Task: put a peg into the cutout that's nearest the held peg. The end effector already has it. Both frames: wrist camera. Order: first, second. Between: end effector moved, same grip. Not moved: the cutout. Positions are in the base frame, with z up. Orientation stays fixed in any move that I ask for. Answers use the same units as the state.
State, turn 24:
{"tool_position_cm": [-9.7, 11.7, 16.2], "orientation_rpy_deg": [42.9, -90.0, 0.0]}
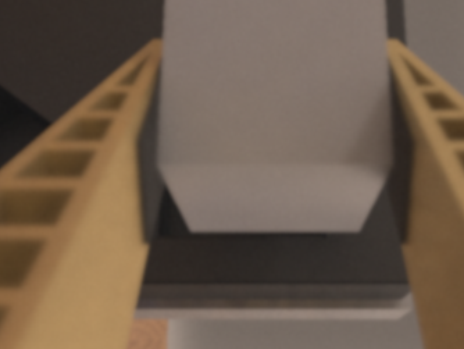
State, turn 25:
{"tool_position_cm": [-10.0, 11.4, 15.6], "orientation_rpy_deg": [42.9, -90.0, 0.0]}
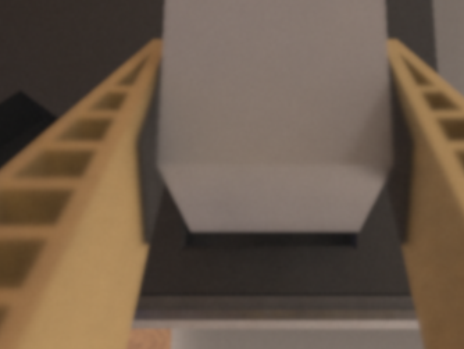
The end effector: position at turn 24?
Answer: [-9.7, 11.7, 16.2]
